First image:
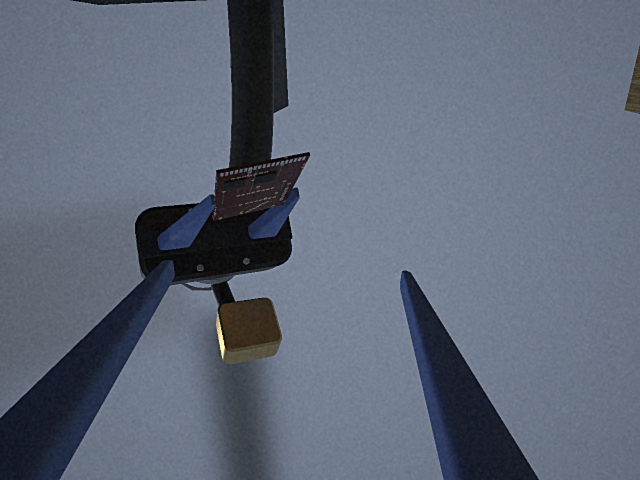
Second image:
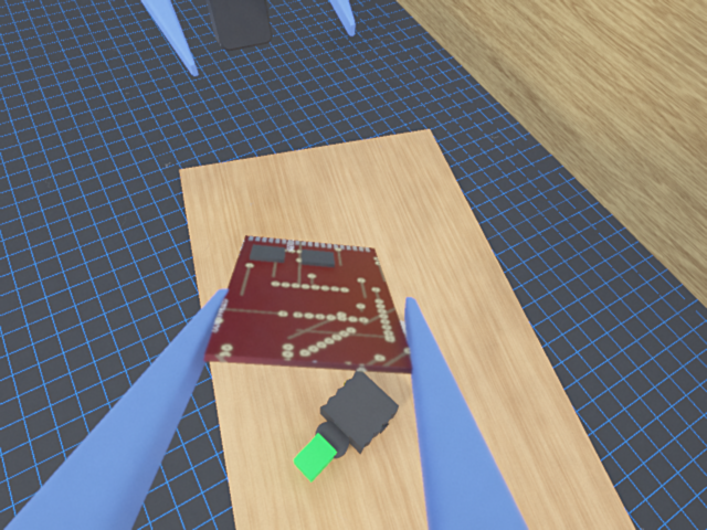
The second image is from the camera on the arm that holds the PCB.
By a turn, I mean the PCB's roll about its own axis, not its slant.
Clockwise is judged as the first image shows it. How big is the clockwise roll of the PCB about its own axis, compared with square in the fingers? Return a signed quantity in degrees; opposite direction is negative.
-6

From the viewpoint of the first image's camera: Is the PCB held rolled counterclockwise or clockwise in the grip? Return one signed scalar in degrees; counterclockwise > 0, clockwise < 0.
6

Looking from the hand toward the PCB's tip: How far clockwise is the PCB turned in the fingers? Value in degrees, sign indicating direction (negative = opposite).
6

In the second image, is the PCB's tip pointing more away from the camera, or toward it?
Away

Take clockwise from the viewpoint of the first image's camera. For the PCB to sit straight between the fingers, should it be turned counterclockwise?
No
